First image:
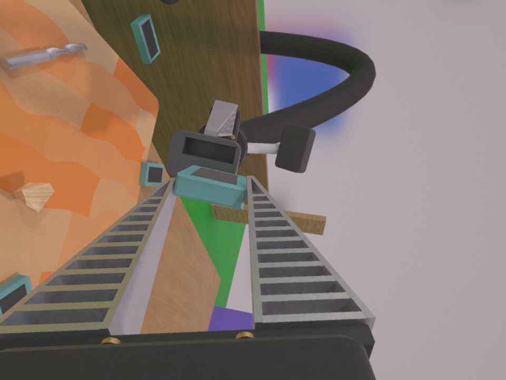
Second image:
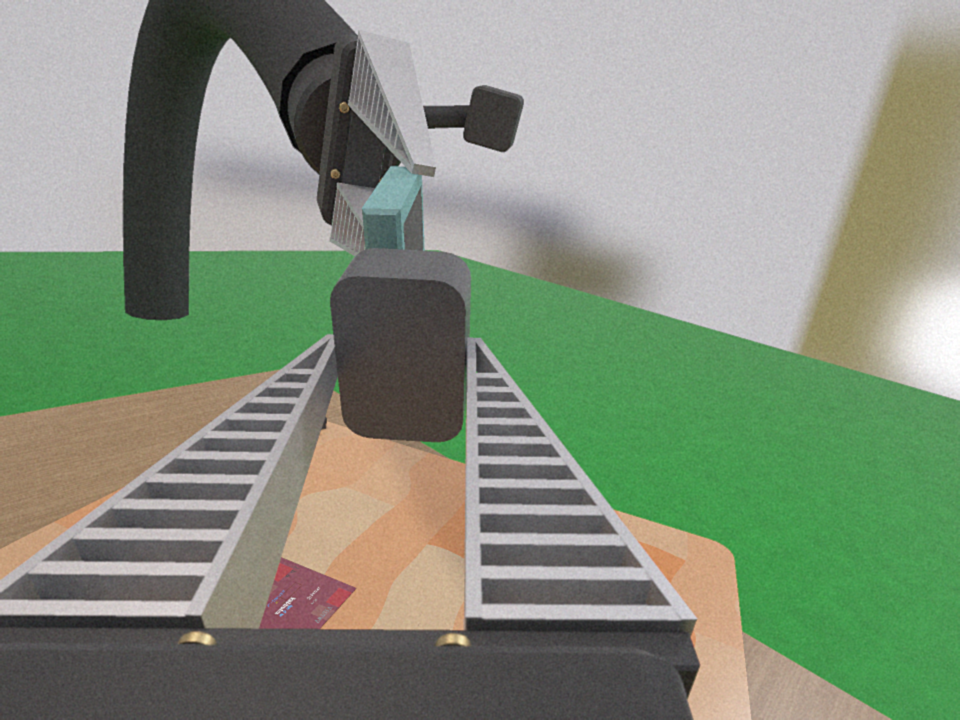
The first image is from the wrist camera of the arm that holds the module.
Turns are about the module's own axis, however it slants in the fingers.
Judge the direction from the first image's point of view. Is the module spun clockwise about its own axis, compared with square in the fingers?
Yes
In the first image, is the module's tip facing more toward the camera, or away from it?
Away
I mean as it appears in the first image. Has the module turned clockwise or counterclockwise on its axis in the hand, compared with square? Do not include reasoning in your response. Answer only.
Clockwise
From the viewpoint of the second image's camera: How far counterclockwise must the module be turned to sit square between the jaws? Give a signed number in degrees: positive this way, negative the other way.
-14.2
